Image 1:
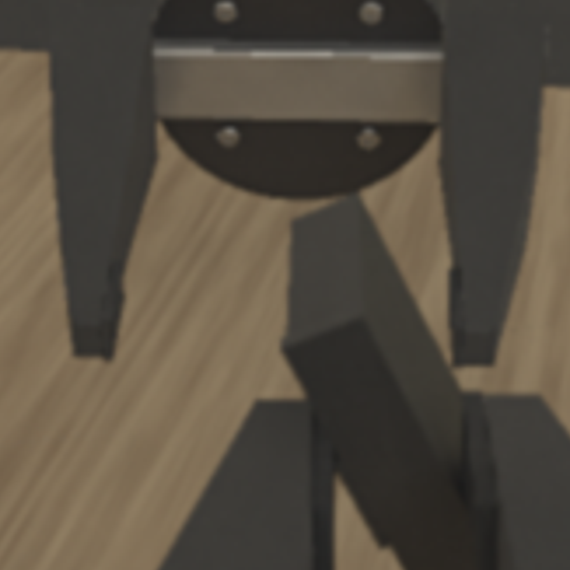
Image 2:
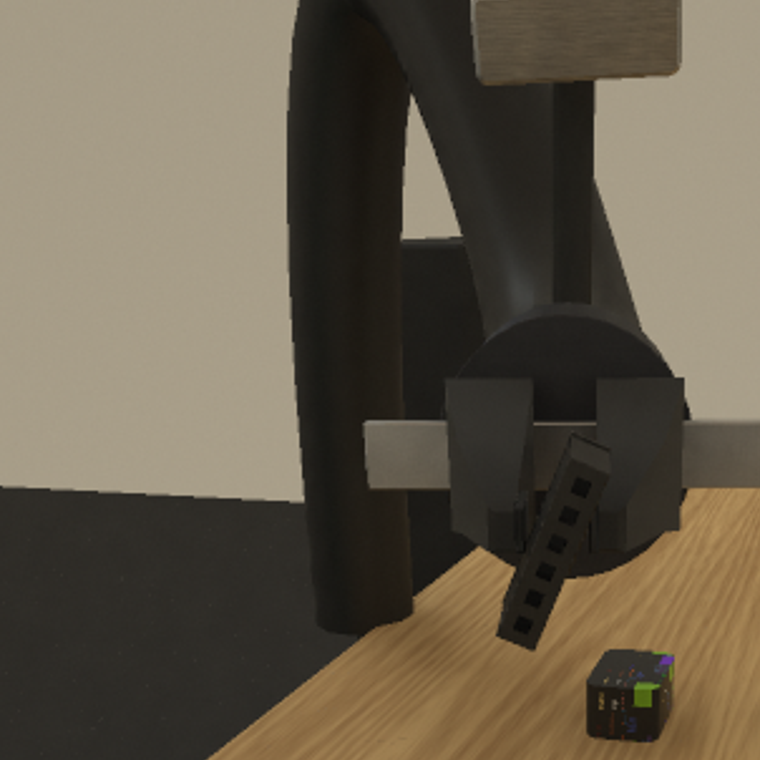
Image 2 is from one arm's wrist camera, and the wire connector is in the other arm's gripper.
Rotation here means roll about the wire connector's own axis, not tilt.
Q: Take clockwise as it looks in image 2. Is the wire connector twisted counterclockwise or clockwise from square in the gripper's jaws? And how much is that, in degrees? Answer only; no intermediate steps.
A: clockwise, 23 degrees
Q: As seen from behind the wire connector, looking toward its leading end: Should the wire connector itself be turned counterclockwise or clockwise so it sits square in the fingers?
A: clockwise
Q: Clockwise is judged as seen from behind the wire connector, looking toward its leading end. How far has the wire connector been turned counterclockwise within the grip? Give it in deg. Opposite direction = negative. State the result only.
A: 23
